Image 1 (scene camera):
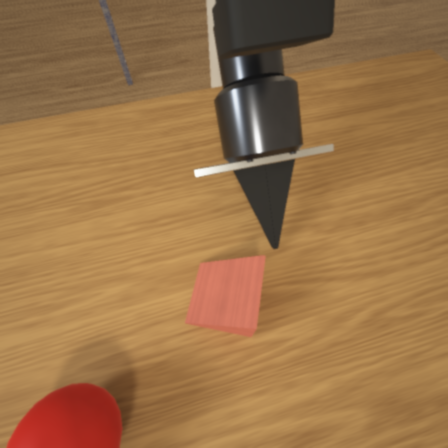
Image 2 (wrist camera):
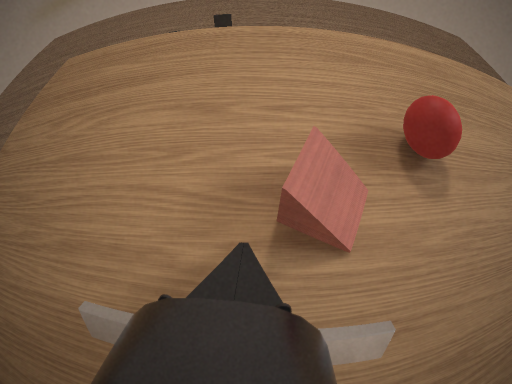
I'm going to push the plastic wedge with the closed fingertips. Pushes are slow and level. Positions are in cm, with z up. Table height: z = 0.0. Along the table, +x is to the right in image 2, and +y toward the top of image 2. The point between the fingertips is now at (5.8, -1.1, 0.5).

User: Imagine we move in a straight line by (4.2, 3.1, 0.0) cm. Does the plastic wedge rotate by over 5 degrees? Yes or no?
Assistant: Yes
